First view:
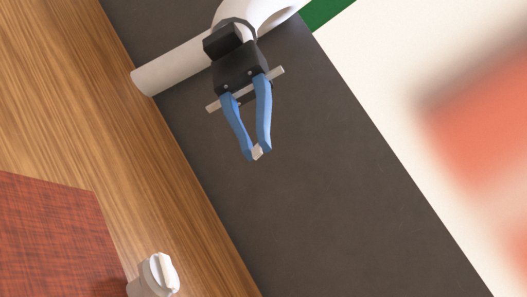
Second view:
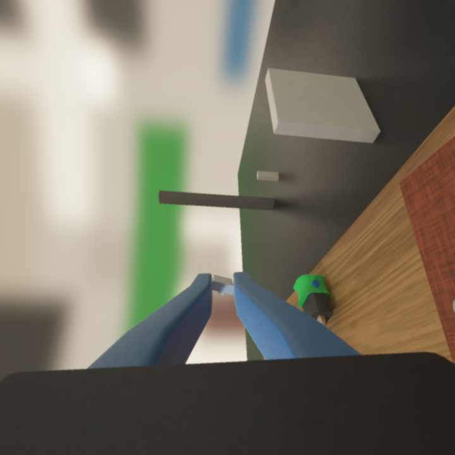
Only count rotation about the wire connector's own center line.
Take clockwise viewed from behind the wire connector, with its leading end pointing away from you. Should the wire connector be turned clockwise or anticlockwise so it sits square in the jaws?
anticlockwise
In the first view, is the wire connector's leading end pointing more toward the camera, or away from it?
toward
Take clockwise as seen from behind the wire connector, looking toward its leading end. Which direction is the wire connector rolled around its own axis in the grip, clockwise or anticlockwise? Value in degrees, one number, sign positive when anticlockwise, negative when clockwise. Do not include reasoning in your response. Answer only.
-16.9
